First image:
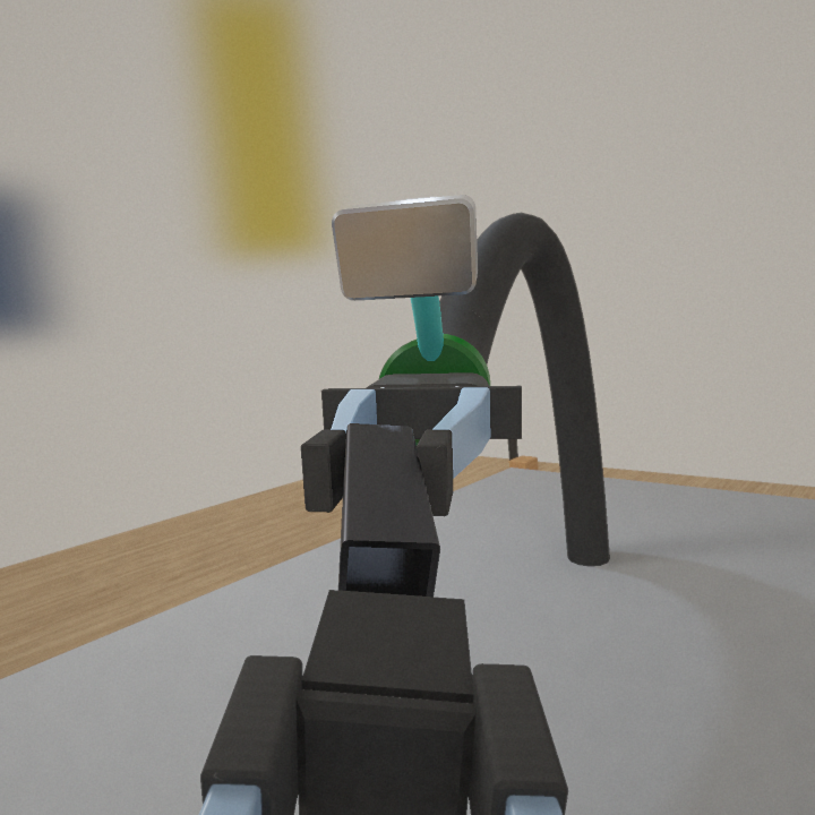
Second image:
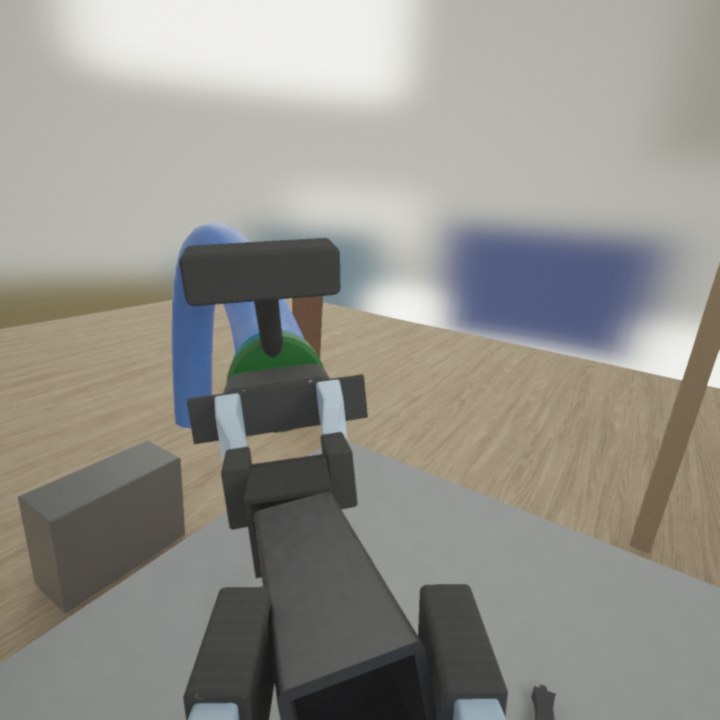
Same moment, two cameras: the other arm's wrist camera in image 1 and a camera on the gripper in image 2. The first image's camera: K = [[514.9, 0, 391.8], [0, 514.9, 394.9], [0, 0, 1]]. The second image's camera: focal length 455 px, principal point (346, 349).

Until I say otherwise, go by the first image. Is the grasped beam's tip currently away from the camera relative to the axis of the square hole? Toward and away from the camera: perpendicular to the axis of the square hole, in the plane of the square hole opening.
no
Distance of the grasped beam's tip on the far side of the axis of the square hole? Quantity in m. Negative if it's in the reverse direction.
-0.005
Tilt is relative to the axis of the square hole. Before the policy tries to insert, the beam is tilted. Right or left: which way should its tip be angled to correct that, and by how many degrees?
Left, 8.2 degrees
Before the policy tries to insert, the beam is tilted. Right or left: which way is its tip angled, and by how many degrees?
Right, 8.2 degrees
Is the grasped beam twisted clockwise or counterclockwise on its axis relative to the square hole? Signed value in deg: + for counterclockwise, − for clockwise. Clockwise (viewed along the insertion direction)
3.5
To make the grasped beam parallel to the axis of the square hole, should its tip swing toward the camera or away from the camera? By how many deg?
5.1 degrees toward
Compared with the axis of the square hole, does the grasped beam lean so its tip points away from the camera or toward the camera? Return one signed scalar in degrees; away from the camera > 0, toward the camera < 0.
5.1
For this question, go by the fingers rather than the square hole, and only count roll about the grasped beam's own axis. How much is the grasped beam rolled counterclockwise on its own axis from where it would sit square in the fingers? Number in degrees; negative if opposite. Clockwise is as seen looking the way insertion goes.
9.8
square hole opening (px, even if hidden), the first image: (394, 649)
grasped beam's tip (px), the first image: (387, 582)
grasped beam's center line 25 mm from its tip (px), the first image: (382, 513)
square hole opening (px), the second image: (293, 533)
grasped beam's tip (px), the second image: (300, 538)
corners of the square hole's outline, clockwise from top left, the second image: (250, 504), (326, 493), (334, 561), (260, 573)
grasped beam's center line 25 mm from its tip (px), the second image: (319, 595)
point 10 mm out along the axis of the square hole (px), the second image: (293, 555)
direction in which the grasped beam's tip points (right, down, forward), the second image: [-0.25, -0.05, 0.97]
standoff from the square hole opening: 0.012 m
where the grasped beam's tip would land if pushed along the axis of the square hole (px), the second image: (299, 513)
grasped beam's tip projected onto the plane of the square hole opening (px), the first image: (382, 622)
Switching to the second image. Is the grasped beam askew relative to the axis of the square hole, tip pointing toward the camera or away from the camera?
away
